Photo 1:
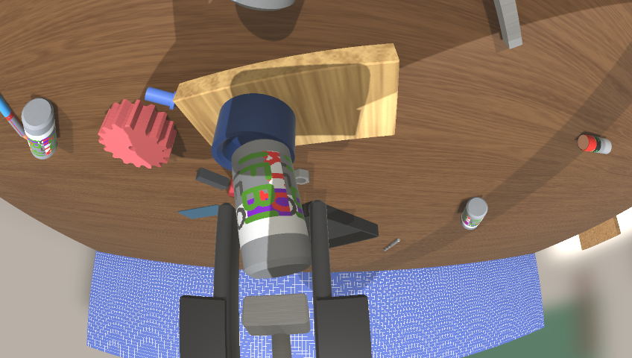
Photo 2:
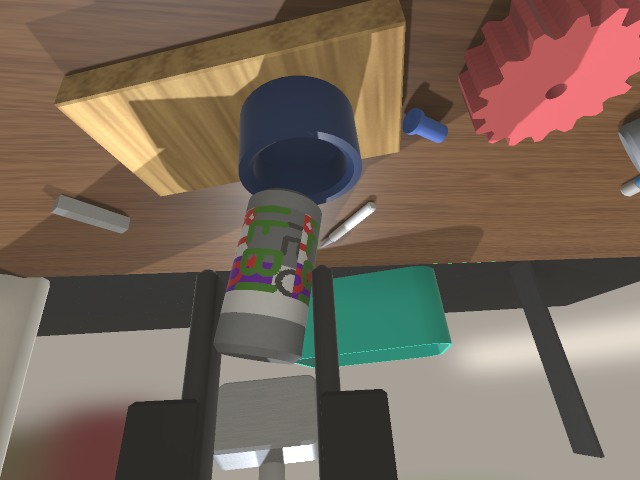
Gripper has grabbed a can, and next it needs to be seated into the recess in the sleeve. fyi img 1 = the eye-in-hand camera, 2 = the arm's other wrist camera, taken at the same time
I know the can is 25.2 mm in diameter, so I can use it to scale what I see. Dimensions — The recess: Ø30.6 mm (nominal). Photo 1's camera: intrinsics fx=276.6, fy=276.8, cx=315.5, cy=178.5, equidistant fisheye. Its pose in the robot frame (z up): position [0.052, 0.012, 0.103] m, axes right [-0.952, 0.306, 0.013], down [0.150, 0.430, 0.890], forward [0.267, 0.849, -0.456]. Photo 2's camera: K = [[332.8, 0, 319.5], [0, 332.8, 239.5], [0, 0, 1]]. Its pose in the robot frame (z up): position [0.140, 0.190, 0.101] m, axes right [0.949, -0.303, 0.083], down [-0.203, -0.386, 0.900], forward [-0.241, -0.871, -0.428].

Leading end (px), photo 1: [260, 154]
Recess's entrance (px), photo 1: [252, 156]
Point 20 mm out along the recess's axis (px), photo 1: [248, 195]
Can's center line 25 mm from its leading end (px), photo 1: [268, 207]
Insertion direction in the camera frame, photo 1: [-0.01, -0.89, 0.46]
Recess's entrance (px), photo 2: [301, 175]
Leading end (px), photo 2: [286, 205]
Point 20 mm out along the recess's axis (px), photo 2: [305, 229]
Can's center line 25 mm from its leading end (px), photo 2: [272, 274]
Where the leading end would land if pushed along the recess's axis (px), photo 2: [285, 193]
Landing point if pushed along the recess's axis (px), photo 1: [261, 144]

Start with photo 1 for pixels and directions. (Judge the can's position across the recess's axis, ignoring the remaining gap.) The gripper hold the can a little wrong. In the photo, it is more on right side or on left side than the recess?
Right side

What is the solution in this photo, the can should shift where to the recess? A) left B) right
A

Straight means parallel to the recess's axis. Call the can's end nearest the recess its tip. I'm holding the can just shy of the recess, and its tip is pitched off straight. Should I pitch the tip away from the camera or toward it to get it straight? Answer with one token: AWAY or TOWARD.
TOWARD

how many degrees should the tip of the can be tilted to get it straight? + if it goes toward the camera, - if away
+4°

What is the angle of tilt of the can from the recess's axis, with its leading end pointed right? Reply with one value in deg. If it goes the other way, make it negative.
-11

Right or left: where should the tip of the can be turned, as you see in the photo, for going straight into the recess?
right

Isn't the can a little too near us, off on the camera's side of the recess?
Yes

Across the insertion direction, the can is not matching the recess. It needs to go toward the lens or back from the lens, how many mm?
Back from the lens, 10.9 mm.
